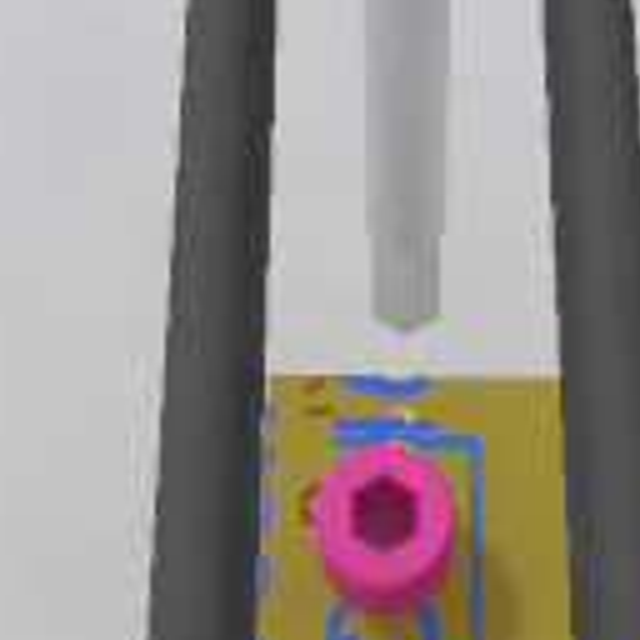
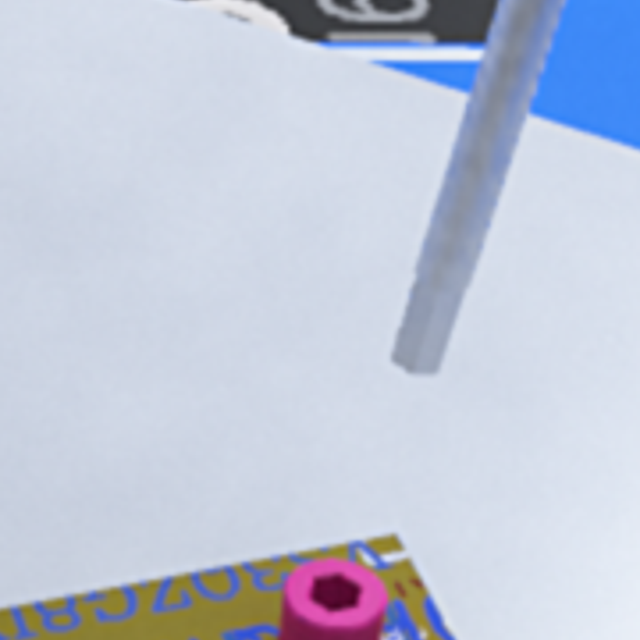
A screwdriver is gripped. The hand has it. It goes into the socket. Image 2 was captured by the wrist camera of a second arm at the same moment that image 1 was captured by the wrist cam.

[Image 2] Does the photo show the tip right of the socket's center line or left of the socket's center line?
Right
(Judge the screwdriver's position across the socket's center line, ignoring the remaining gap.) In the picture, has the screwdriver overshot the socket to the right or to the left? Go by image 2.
It has overshot to the right.
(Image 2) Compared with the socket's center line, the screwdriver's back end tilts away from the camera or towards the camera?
Away
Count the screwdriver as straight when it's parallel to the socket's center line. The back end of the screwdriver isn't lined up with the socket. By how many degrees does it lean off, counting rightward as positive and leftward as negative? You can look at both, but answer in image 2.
+9°
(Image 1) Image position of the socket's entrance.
[385, 513]
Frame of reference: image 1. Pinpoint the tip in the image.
[405, 303]
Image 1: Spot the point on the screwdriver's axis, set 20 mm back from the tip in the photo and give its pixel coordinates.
[406, 137]
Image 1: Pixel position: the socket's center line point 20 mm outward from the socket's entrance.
[380, 424]
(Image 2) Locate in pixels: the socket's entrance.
[335, 592]
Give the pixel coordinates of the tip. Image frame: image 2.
[414, 361]
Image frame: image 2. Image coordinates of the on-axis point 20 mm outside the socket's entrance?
[352, 444]
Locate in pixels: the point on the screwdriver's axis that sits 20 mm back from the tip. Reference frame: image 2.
[472, 185]
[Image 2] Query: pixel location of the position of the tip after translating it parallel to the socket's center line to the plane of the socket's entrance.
[383, 595]
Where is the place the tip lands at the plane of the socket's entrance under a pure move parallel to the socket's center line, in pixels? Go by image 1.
[409, 452]
